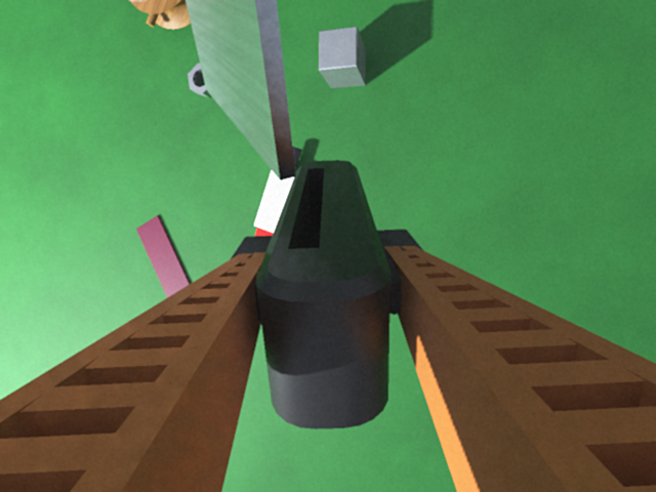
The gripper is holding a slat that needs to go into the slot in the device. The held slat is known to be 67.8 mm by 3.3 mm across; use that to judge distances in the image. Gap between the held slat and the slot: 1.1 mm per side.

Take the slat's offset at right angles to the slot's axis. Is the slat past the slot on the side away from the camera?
Yes
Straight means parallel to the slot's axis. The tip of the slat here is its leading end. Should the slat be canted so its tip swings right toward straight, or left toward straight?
Left
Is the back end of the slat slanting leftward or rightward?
It slants leftward.
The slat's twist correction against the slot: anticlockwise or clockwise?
The twist correction is clockwise.
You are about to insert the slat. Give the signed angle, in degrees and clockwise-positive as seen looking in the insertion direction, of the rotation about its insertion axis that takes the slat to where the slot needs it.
+25.2°
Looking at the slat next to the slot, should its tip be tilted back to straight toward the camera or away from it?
Its tip should be tilted back toward the camera.
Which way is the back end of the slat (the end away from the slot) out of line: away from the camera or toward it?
Toward it
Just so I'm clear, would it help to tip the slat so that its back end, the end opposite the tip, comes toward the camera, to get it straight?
No
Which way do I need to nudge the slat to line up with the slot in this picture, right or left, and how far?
Right, 16.4 mm
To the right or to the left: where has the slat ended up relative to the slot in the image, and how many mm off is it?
To the left, 16.4 mm
